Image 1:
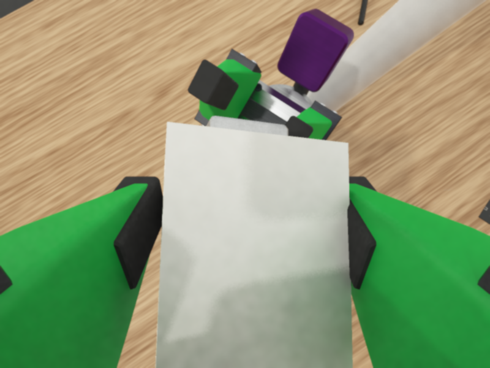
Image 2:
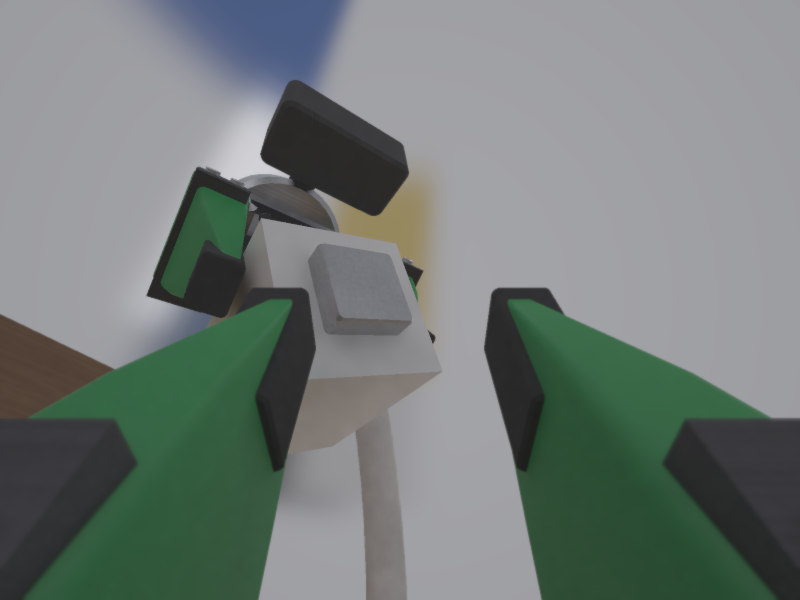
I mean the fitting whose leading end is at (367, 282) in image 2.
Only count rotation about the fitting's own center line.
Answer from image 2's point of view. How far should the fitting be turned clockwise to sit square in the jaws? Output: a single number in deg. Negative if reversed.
18
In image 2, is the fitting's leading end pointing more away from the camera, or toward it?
toward
